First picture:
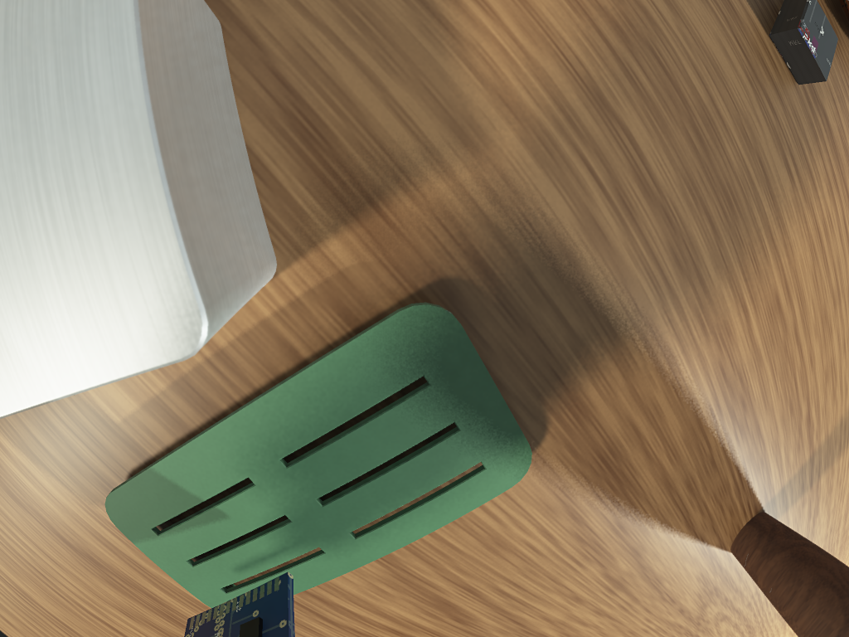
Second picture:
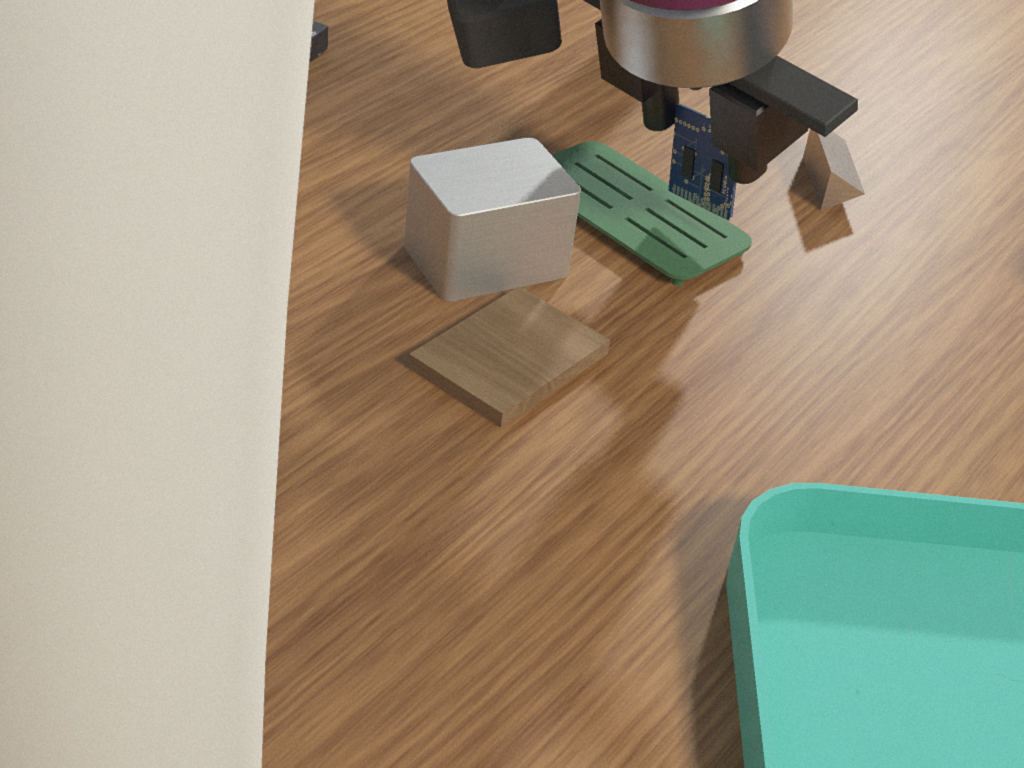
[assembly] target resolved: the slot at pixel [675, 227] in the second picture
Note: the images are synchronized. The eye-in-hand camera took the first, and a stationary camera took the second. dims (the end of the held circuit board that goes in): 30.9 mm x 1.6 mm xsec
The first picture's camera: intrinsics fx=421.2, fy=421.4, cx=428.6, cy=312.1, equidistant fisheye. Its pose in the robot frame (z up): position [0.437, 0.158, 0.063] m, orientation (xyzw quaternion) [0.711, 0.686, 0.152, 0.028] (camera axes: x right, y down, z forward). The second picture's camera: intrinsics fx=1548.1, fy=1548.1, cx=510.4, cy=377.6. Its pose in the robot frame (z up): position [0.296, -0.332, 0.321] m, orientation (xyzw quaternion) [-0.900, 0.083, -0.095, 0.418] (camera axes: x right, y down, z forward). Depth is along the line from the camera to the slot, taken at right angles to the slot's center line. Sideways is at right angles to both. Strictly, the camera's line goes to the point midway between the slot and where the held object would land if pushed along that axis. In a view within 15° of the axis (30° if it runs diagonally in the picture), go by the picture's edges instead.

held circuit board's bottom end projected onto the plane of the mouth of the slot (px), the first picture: x=243, y=567
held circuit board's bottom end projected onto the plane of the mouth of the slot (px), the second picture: x=695, y=226
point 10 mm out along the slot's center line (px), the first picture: x=226, y=577
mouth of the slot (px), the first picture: x=234, y=544
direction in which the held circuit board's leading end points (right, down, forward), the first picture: [-0.26, -0.19, 0.95]
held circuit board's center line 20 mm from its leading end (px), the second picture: x=704, y=158
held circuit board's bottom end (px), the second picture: x=699, y=205
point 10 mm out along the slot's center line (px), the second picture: x=680, y=205
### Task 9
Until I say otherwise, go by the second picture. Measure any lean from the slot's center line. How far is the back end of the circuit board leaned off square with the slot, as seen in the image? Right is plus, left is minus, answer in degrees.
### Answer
-5°
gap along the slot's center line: 0.98 cm
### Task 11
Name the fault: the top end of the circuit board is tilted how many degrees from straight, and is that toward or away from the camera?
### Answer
3 degrees away from the camera
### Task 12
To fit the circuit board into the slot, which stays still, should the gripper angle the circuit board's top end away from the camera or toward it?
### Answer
Angle the top end 3 degrees toward the camera.
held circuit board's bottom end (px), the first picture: x=236, y=599
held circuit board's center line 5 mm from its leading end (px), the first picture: x=234, y=616
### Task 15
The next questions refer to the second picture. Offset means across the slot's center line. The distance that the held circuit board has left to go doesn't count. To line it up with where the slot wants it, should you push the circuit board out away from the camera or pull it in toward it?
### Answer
Pull in
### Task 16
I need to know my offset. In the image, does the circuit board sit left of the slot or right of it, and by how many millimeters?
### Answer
Right of it, 7.1 mm
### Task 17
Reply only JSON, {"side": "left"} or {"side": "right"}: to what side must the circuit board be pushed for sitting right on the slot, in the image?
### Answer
{"side": "left"}
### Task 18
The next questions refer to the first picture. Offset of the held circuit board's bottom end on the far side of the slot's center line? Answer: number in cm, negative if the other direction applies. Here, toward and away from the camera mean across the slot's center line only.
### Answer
0.71
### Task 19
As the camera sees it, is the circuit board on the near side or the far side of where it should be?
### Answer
the far side
